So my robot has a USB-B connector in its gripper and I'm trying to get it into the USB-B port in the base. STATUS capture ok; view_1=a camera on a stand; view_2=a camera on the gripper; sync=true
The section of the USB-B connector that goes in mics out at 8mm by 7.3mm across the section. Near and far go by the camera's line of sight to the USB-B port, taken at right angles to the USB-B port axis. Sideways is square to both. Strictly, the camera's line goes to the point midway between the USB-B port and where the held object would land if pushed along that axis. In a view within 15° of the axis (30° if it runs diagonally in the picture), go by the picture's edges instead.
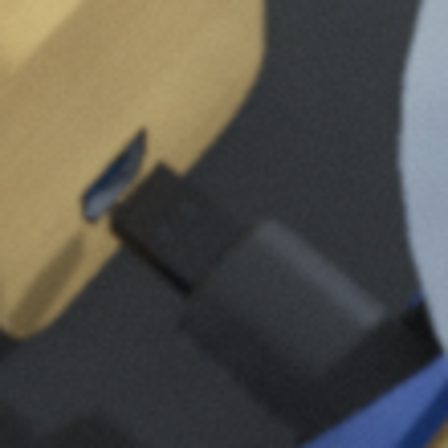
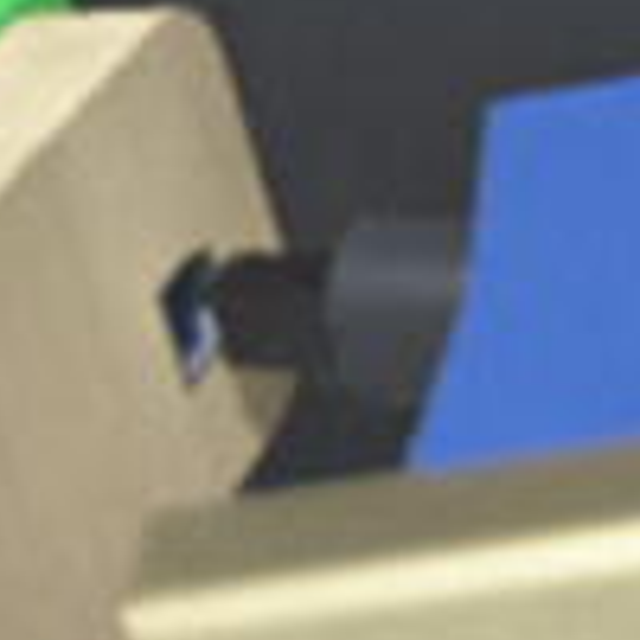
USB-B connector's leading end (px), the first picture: (133, 201)
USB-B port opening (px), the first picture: (114, 180)
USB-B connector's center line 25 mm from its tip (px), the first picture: (327, 362)
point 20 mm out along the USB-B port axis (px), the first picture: (273, 299)
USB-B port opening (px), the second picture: (196, 311)
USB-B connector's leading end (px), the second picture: (229, 302)
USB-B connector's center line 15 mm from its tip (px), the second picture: (392, 308)
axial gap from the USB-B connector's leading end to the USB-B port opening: 2 mm
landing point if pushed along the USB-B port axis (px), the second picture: (204, 302)
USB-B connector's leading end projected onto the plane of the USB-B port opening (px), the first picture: (114, 186)

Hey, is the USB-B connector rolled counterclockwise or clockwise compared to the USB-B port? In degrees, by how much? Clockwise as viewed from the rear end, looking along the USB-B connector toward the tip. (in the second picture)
0°

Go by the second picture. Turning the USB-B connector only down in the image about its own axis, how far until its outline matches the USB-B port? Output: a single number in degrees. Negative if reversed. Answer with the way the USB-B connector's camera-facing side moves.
0

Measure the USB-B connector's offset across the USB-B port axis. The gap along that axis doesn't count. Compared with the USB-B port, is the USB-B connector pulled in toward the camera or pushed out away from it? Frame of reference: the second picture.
Pushed out

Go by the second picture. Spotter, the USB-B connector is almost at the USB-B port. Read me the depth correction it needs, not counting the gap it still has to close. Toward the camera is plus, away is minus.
+1 mm

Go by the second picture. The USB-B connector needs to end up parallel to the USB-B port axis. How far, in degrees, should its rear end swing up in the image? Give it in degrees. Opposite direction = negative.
1
